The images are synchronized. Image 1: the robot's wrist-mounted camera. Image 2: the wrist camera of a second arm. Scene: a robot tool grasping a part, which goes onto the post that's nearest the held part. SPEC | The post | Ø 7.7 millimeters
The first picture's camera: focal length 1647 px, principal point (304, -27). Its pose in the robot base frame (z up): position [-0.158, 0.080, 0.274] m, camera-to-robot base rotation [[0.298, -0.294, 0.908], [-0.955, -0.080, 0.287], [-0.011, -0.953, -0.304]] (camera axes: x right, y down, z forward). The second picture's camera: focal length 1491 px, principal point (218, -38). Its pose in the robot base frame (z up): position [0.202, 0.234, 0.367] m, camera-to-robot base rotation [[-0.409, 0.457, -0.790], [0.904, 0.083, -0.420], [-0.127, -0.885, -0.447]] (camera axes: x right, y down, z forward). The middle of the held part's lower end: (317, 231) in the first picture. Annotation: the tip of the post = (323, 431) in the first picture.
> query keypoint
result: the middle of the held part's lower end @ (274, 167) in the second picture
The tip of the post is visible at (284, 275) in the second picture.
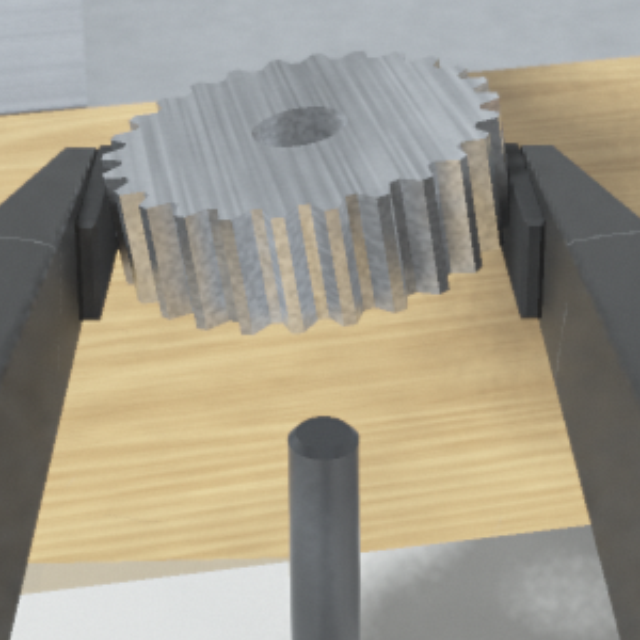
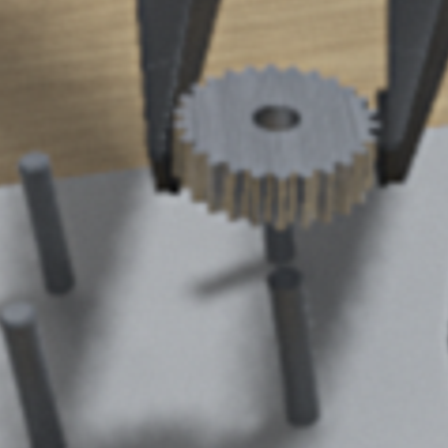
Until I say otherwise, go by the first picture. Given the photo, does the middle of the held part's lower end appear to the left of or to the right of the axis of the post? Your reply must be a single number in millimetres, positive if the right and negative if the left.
-0.4
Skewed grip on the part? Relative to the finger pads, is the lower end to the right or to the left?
right
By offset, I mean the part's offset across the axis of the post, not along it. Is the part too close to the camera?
Yes.
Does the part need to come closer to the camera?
No.
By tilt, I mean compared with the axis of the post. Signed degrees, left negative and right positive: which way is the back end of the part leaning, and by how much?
-8°
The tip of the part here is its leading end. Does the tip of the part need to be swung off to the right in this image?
No.
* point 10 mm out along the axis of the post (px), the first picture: (322, 348)
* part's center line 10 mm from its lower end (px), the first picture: (301, 140)
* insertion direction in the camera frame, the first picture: [0.01, 0.95, 0.30]
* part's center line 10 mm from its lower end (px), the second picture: (276, 124)
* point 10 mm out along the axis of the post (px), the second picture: (279, 236)
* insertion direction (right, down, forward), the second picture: [0.13, 0.89, 0.45]
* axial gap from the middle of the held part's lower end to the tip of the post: 24.9 mm
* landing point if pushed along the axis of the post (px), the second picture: (287, 267)
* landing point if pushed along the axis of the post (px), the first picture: (319, 445)
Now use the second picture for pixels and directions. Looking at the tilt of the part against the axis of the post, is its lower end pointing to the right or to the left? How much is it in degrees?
left, 8 degrees
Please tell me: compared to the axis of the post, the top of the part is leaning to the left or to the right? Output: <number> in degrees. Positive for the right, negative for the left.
8
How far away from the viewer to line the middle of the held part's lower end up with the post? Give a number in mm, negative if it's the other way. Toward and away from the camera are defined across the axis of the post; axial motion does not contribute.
-2.4
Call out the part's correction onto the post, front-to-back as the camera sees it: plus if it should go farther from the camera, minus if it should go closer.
-2.4 mm
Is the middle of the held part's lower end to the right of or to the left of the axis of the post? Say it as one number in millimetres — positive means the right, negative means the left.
0.8
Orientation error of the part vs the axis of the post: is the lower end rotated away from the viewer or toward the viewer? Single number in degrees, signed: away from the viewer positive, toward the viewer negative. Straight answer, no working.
1
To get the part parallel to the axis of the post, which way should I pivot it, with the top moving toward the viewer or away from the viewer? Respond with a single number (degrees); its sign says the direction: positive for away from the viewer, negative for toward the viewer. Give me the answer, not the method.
1
